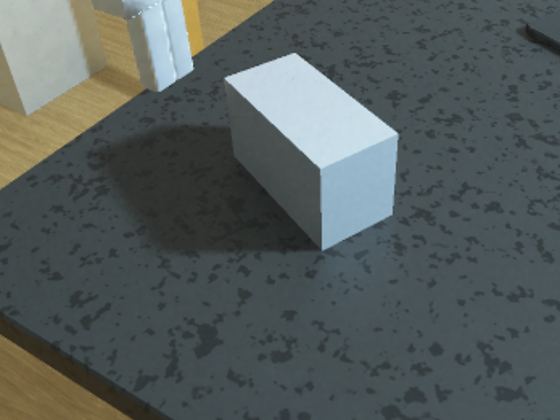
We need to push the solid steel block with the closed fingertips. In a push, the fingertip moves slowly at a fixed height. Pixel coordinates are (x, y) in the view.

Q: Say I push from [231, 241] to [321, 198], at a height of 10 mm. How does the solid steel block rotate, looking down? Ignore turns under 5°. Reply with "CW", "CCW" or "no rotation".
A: CCW
